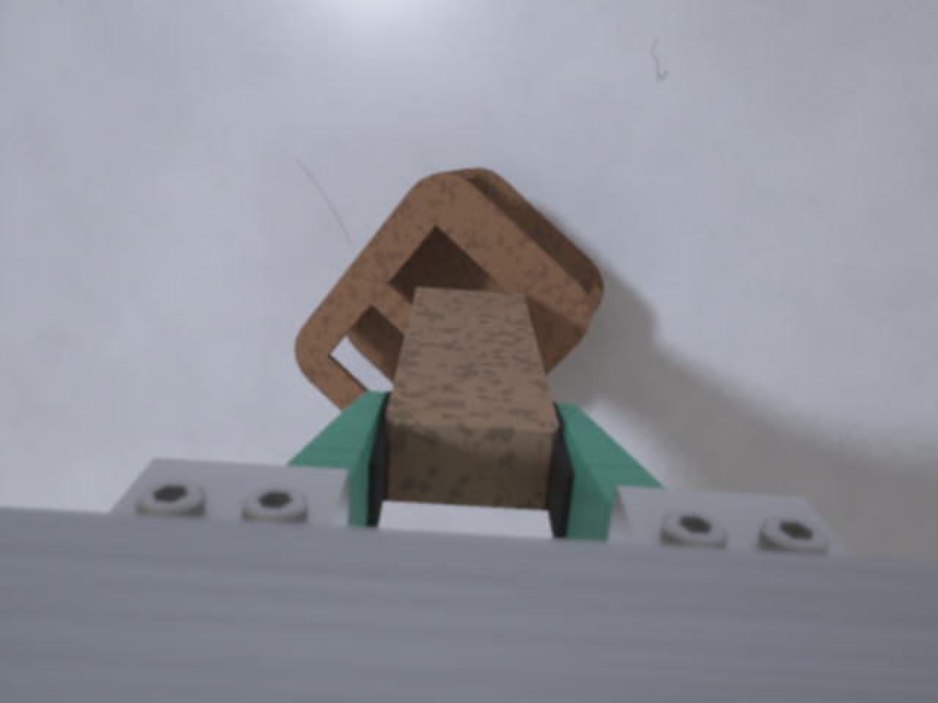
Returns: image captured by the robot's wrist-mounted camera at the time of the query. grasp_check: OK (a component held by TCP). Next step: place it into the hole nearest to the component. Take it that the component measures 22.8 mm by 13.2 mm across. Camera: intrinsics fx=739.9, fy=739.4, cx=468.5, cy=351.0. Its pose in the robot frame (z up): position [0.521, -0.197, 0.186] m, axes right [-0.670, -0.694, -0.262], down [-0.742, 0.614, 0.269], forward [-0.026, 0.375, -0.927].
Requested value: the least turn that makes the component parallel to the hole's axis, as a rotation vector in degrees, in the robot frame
[-8, 14, 0]

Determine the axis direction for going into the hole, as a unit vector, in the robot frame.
[0.00, 0.00, -1.00]

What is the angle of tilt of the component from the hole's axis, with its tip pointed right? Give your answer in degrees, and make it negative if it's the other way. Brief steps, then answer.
Tip at (468, 319)
50 mm back along its center line: (468, 418)
If it were straight, that would be at (382, 393)
The difference has a component of 82.3 px right
At about 6.21 px/mm, that's 82.3 / 6.21 = 13.3 mm
Its rear end leans asin(13.3 / 50) = 15° that way, so its tip points left
=> -15

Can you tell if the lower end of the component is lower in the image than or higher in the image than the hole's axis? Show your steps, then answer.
Tip at (468, 319), hole at (456, 296)
Gap along the axis ≈ 4.6 mm
Pushed straight in, it lands at (473, 314)
Its miss has a component of 16.6 px down in the image
Scale that way ≈ 4.39 px/mm
Offset = 16.6 / 4.39 = 3.8 mm
=> lower

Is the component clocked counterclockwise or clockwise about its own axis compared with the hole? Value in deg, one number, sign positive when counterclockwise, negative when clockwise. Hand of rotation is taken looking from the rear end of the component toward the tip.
36

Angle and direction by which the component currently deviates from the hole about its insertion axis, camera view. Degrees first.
36° counterclockwise

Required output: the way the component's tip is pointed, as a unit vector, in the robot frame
[0.23, 0.14, -0.96]

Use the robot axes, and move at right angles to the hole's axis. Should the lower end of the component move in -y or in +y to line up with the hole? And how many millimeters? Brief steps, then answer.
Move right ≈ -4.0 mm, along [-0.69, -0.72, 0.00]
Move down in the image ≈ -3.8 mm, along [-0.72, 0.69, 0.00]
y: -4.0 × -0.72 + -3.8 × 0.69 = 0.3 mm
=> +y, 0.3 mm

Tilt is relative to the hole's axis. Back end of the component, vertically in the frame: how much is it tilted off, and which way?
4°, down

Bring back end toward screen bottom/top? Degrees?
Toward screen top, 4°
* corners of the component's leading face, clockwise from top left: (420, 289), (519, 296), (514, 347), (417, 341)
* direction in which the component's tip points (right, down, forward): [0.00, -0.34, 0.94]
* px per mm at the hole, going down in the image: 4.4
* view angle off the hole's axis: 20 degrees
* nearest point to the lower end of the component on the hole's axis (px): (450, 301)
